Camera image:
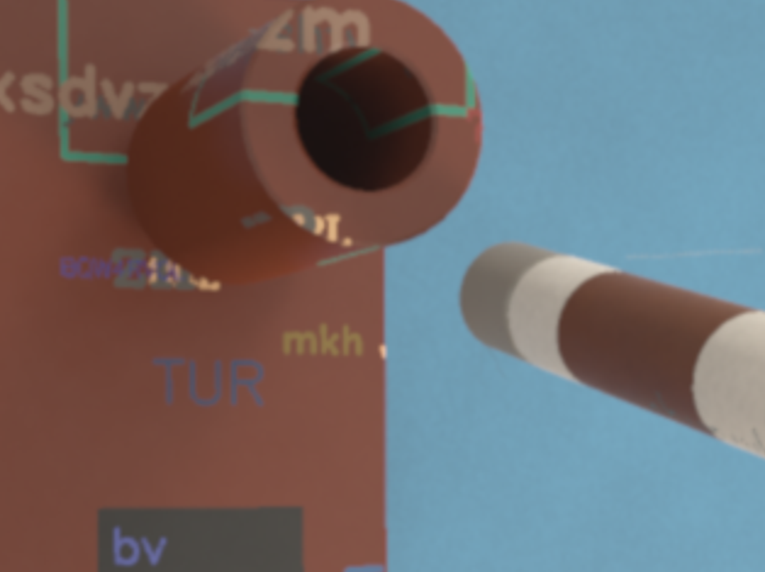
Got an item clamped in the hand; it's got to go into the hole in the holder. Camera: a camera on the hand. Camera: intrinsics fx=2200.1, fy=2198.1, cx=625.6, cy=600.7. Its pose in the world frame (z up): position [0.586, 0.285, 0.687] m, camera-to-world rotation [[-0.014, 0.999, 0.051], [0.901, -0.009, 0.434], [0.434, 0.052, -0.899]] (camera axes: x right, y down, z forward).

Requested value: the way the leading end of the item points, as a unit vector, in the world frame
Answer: [-0.20, -0.01, -0.98]

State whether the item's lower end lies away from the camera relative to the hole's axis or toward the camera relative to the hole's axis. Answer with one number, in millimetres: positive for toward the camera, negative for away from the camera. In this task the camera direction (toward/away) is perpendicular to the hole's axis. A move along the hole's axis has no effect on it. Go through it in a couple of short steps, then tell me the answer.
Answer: Leading end at (505, 295), hole at (366, 118)
Gap along the axis ≈ 0.9 mm
Pushed straight in, it lands at (501, 295)
Its miss has a component of 76.8 px away from the camera
Scale that way ≈ 10.78 px/mm
Offset = 76.8 / 10.78 = 7.1 mm
Final answer: -7.1

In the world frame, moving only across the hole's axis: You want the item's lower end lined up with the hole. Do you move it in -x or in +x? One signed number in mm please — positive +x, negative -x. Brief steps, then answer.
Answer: Move down in the image ≈ -17.7 mm, along [0.94, 0.33, 0.00]
Move away from the camera ≈ -7.1 mm, along [-0.33, 0.94, 0.00]
x: -17.7 × 0.94 + -7.1 × -0.33 = -14.3 mm
Final answer: -14.3

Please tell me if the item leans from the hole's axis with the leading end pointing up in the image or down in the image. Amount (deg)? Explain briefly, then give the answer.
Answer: Leading end at (505, 295)
30 mm back along its center line: (659, 347)
If it were straight, that would be at (659, 265)
The difference has a component of 77.8 px down in the image
At about 13.37 px/mm, that's 77.8 / 13.37 = 5.8 mm
Its back end leans asin(5.8 / 30) = 11° that way, so its leading end points up in the image
Final answer: up, 11 degrees

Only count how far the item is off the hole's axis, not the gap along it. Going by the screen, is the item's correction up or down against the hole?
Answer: The correction is up on the screen.

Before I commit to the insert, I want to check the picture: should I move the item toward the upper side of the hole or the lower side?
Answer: Move it toward the upper side in the picture.

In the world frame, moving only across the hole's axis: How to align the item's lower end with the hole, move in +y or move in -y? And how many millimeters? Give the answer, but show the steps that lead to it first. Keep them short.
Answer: Move down in the image ≈ -17.7 mm, along [0.94, 0.33, 0.00]
Move away from the camera ≈ -7.1 mm, along [-0.33, 0.94, 0.00]
y: -17.7 × 0.33 + -7.1 × 0.94 = -12.5 mm
Final answer: -y, 12.5 mm

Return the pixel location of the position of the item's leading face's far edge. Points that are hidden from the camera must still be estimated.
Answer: (544, 283)

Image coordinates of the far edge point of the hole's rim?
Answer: (430, 100)

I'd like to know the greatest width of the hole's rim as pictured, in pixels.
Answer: 148 px

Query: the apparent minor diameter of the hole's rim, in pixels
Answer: 134 px

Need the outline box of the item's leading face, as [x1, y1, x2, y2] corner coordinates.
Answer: [466, 252, 545, 337]

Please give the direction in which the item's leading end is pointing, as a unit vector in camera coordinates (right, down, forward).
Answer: [-0.43, -0.25, 0.87]

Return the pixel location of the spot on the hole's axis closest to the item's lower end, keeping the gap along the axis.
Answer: (369, 117)

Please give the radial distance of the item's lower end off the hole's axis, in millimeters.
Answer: 19.1 mm

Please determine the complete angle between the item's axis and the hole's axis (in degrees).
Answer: 12 degrees
